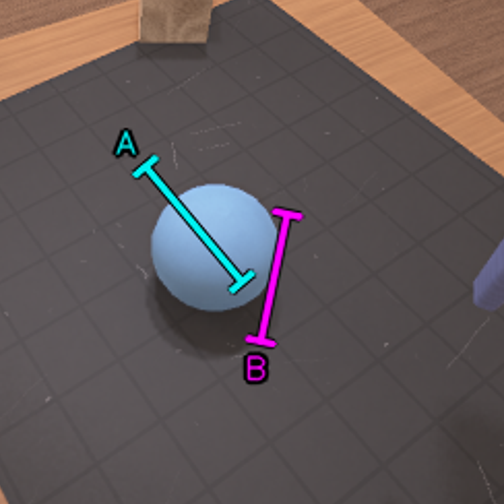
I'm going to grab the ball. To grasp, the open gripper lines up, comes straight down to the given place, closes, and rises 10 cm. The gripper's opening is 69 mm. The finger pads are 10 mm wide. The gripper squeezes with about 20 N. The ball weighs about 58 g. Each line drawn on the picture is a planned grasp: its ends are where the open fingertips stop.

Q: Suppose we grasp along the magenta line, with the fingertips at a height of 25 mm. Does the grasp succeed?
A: No
